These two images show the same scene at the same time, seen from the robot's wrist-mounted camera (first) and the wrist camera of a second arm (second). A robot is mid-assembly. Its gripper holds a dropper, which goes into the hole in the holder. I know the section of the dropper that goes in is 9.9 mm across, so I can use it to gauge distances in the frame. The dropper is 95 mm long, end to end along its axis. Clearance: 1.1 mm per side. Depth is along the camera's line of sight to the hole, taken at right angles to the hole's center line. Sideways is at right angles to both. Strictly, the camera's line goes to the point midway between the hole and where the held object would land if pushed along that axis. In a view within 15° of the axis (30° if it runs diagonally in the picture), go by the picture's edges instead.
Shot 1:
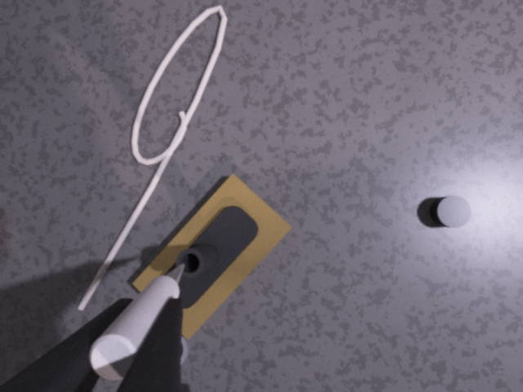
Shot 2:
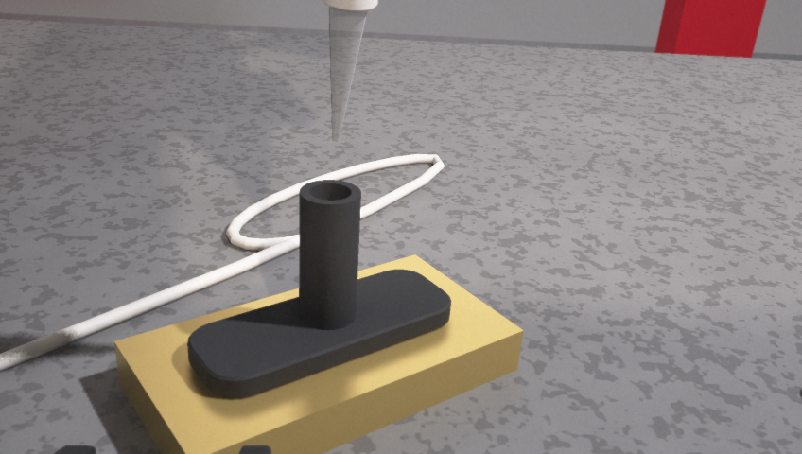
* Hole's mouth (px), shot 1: (189, 263)
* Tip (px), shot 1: (182, 265)
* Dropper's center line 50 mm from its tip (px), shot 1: (156, 299)
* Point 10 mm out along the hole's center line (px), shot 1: (184, 265)
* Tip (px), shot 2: (335, 139)
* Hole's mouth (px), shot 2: (330, 191)
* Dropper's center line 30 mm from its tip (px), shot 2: (345, 37)
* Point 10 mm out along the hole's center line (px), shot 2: (331, 158)
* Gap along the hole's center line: 0.0153 m
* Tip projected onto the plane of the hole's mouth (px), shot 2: (334, 190)
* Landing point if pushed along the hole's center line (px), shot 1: (191, 261)
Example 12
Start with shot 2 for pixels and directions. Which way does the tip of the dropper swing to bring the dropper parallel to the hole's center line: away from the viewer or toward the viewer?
Toward
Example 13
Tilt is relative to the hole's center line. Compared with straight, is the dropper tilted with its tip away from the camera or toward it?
It's tilted with its tip away from the camera.
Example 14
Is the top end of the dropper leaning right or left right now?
Right
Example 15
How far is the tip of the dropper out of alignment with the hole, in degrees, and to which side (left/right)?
3 degrees, left
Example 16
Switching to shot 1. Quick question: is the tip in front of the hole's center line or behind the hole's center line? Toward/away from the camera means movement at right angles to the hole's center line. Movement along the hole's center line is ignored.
In front
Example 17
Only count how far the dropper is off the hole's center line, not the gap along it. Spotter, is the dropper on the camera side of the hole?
Yes
